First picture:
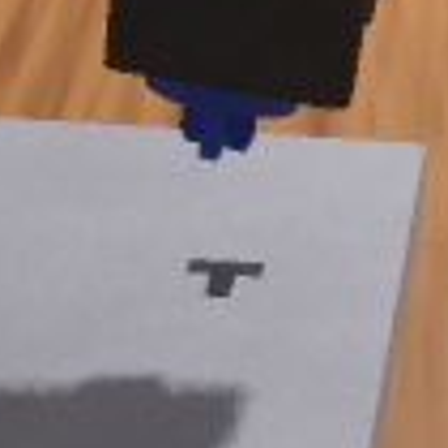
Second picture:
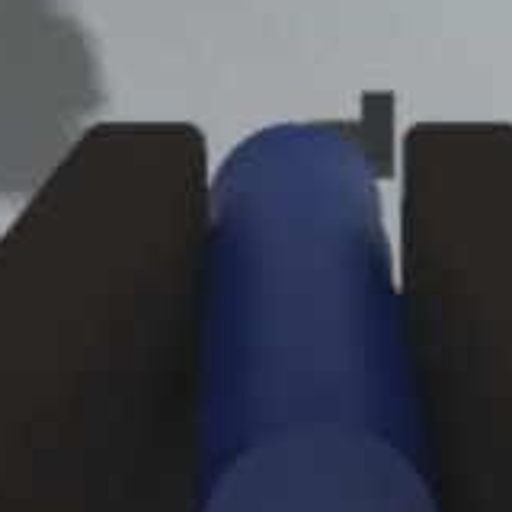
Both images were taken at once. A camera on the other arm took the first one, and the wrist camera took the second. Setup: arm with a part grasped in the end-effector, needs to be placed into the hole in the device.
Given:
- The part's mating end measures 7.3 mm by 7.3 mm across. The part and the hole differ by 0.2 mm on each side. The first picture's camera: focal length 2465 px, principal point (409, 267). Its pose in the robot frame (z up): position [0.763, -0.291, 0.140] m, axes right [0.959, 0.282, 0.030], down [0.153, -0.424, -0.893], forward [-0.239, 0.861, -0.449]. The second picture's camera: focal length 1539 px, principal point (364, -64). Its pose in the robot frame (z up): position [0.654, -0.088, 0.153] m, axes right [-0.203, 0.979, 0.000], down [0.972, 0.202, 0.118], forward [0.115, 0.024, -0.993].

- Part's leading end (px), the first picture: (212, 149)
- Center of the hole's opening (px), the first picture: (221, 278)
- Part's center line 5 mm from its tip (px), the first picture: (220, 100)
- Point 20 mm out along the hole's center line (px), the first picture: (220, 93)
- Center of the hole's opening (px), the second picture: (348, 135)
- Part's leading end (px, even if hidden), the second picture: (290, 186)
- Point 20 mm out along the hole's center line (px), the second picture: (345, 204)
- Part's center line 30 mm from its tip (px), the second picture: (308, 415)
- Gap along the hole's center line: 15.9 mm
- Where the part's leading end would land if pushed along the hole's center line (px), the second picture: (299, 133)
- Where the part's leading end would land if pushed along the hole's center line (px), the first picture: (213, 297)
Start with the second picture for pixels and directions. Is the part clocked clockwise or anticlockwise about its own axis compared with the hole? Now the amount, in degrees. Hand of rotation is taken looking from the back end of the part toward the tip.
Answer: 0 degrees
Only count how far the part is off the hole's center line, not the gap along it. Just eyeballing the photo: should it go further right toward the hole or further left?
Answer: It should go further right.
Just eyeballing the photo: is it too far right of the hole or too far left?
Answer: It's too far left.
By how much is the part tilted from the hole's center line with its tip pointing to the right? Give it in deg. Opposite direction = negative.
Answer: -4
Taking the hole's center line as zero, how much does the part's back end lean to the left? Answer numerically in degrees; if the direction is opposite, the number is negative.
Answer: -4
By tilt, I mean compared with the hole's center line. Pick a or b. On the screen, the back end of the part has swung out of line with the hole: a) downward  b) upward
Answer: a
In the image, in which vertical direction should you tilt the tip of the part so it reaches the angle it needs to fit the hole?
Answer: Down
